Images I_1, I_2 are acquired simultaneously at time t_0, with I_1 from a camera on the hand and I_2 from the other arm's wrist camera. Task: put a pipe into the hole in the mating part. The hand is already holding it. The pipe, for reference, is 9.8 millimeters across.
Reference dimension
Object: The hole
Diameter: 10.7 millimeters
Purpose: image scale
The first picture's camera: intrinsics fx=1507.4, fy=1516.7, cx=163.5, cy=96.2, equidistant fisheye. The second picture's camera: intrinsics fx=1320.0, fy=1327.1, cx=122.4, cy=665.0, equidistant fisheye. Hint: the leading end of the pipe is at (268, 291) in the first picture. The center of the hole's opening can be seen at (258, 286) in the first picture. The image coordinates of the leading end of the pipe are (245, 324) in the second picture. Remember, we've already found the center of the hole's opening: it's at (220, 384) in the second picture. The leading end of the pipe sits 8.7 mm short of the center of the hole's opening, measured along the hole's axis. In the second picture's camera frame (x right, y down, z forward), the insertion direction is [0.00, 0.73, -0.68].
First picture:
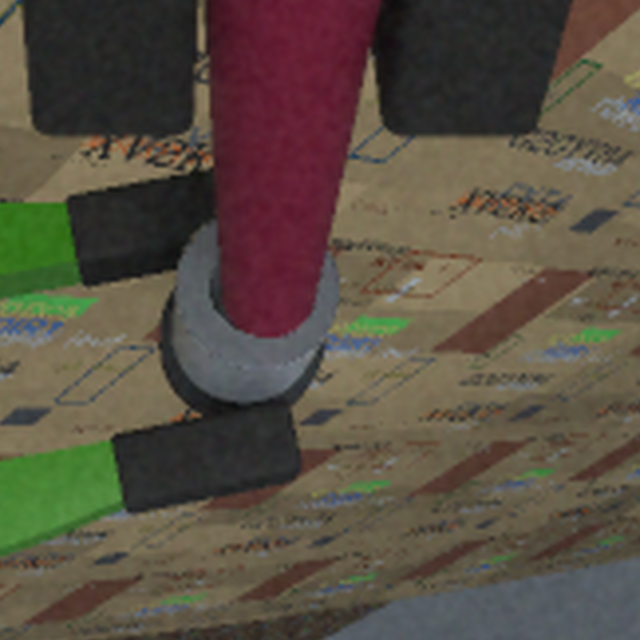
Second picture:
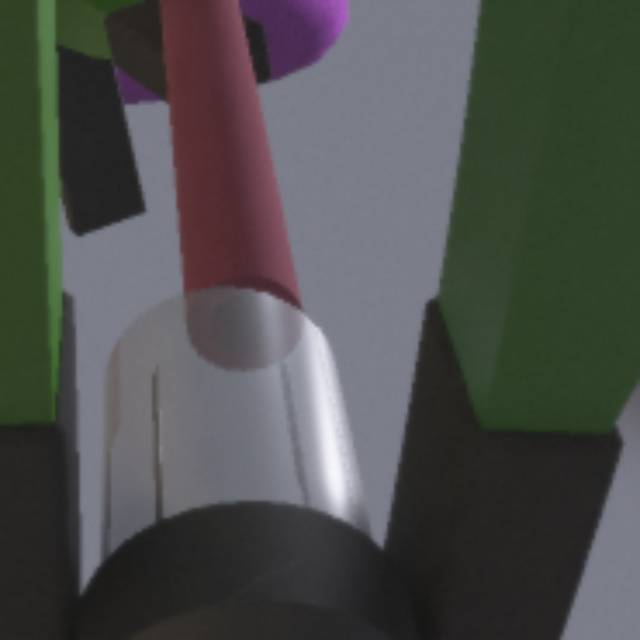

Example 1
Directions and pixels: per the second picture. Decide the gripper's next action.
Tilt the pipe's rear end 3° away from the camera, pivoting on its tip. Move the pipe 0.0025 m left. Then guide it straight in.
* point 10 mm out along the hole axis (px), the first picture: (264, 264)
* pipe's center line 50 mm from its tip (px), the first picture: (280, 139)
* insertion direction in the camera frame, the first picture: [-0.01, 0.34, 0.94]
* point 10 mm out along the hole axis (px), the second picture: (213, 316)
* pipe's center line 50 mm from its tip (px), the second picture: (209, 72)
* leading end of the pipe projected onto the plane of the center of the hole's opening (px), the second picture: (253, 384)
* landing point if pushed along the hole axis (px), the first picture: (262, 309)

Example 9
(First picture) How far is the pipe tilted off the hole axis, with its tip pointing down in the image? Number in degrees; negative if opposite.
0

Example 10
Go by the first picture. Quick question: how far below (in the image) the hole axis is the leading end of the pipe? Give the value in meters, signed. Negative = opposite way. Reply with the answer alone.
0.0025

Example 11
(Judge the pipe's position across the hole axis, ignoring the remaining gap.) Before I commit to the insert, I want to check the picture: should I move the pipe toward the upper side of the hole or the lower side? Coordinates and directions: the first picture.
Move it toward the upper side in the picture.
